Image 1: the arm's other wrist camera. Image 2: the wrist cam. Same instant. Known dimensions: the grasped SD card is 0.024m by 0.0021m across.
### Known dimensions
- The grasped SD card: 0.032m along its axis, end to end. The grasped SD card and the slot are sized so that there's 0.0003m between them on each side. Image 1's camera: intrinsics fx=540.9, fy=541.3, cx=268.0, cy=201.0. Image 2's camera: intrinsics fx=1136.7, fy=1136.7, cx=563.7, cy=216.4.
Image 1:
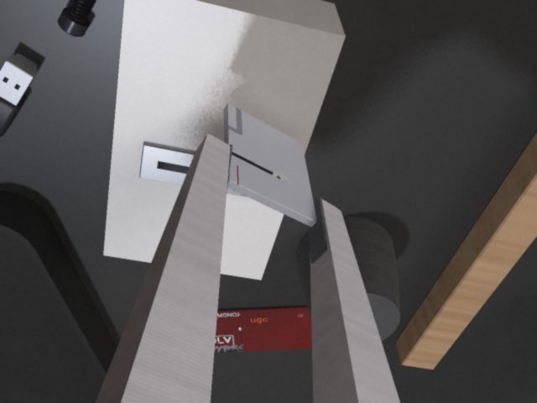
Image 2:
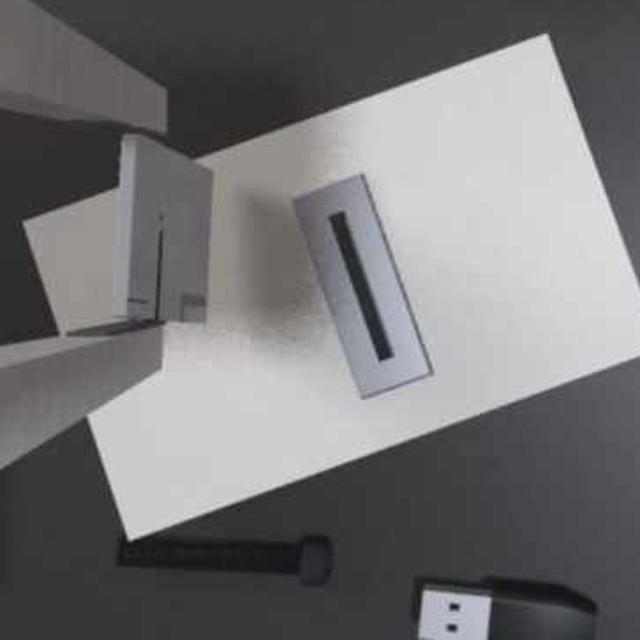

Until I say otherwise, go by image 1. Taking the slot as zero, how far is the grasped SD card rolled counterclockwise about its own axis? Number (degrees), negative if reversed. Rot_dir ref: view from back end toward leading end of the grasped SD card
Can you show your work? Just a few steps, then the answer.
Across its leading end, its midline runs from [225, 105] to [299, 145]
Matched to the slot, that would run from [220, 118] to [306, 133]
So it's rolled about 20° clockwise
So: -20
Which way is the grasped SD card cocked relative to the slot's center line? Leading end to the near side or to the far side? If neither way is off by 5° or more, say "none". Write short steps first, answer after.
Leading end at [264, 126]
30 mm back along its center line: [271, 199]
If it were straight, that would be at [265, 195]
The difference has a component of 3.9 px to the far side
At about 3.5 px/mm, that's 3.9 / 3.5 = 1.1 mm
Its back end leans asin(1.1 / 30) = 2° that way, so its leading end points to the near side
So: none
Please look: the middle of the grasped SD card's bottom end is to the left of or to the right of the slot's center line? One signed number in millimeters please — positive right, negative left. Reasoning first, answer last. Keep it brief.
Leading end at [264, 126], slot at [199, 172]
Gap along the axis ≈ 2.6 mm
Pushed straight in, it lands at [263, 121]
Its miss has a component of 60.7 px right
Scale that way ≈ 3.56 px/mm
Offset = 60.7 / 3.56 = 17.1 mm
So: 17.1
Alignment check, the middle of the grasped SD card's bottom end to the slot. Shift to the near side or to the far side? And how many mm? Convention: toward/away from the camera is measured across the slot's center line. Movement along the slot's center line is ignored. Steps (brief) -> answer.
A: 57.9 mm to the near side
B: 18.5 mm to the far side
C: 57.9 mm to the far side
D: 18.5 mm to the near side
Leading end at [264, 126], slot at [199, 172]
Gap along the axis ≈ 2.6 mm
Pushed straight in, it lands at [263, 121]
Its miss has a component of 55.4 px to the near side
Scale that way ≈ 2.99 px/mm
Offset = 55.4 / 2.99 = 18.5 mm
So: B
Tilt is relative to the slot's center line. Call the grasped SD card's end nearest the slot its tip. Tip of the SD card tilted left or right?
Left
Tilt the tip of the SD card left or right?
Right
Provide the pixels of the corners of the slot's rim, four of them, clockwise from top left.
[157, 160], [242, 176], [240, 183], [156, 168]
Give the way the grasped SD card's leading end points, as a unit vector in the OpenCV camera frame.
[-0.07, -0.65, 0.75]
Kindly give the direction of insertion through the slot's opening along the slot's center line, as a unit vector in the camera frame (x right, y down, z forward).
[-0.02, -0.62, 0.78]
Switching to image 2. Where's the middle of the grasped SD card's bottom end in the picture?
[203, 246]
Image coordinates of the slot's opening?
[361, 286]
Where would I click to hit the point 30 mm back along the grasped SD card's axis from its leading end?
[130, 225]
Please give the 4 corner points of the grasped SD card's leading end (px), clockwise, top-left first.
[200, 170], [213, 170], [206, 323], [193, 323]
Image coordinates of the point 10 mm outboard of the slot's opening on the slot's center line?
[348, 286]
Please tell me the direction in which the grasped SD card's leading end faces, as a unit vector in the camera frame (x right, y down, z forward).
[0.00, 0.12, 0.99]
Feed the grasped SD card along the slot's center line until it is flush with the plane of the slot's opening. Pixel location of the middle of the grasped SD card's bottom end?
[208, 246]
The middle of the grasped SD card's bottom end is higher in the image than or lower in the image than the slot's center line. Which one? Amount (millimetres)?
Higher, 6.2 mm
